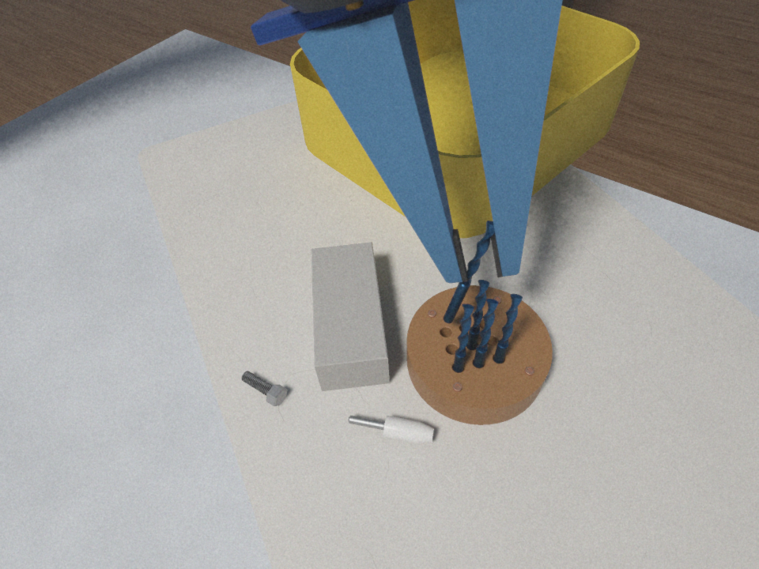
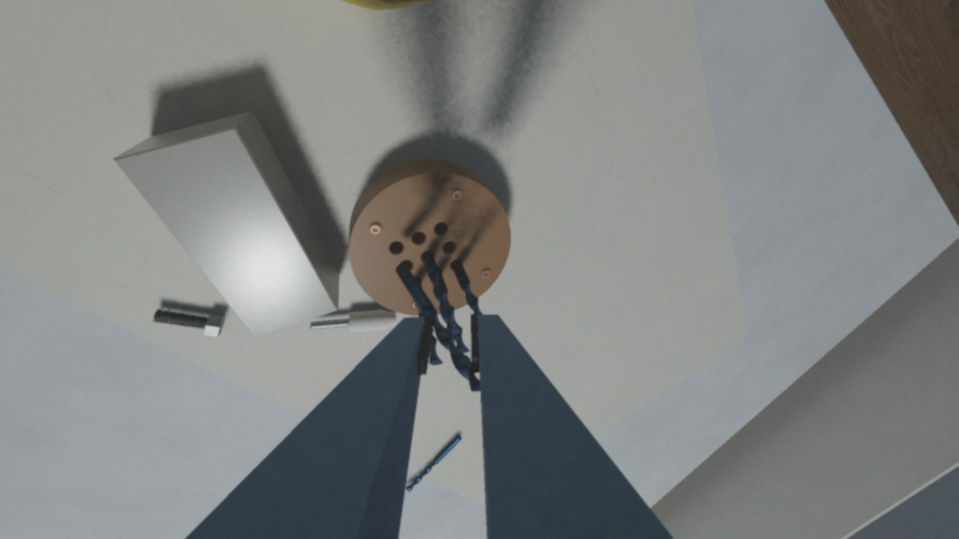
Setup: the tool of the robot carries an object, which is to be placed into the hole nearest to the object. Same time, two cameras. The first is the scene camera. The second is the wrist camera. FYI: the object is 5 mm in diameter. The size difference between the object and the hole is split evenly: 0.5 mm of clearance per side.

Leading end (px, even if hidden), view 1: x=447, y=319
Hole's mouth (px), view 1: x=445, y=331
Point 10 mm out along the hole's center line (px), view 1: x=447, y=320
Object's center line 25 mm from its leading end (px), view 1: x=462, y=288
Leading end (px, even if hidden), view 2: x=401, y=268
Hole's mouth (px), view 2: x=396, y=247
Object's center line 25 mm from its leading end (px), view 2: x=423, y=303
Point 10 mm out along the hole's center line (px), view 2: x=399, y=260
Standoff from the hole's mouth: 13.6 mm
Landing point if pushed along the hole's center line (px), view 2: x=397, y=251
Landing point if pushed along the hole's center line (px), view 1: x=446, y=334
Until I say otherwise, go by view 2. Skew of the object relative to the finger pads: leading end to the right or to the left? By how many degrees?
26° left
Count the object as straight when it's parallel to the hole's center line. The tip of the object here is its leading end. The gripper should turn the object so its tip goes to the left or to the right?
So the tip goes to the right.
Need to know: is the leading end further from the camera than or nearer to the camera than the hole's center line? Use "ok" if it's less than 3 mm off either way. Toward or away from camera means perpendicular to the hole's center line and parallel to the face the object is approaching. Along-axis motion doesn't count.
ok
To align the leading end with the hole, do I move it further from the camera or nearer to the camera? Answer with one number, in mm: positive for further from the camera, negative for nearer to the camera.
-1.9
